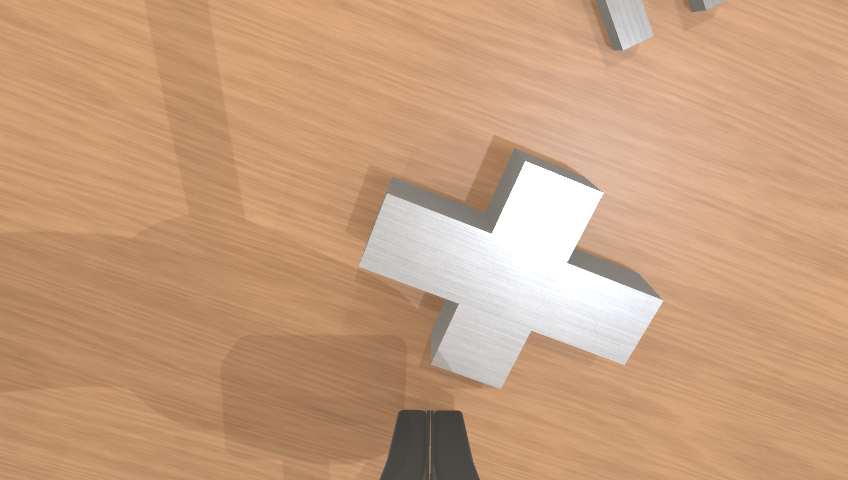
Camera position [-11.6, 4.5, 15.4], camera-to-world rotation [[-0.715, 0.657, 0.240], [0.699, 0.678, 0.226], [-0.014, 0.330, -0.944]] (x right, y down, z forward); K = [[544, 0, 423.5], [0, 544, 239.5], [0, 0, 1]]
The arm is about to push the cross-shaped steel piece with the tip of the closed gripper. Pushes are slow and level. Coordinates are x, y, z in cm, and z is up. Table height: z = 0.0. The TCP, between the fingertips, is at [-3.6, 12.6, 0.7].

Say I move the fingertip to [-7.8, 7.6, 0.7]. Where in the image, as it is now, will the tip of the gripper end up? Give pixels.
[414, 233]

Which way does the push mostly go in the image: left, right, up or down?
up

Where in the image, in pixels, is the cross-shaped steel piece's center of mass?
[507, 270]

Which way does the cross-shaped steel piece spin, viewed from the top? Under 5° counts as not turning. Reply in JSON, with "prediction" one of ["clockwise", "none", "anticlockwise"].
{"prediction": "clockwise"}

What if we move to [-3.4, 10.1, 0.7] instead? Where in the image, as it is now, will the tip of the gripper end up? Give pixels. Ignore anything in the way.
[367, 379]

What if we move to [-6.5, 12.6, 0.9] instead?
[498, 372]
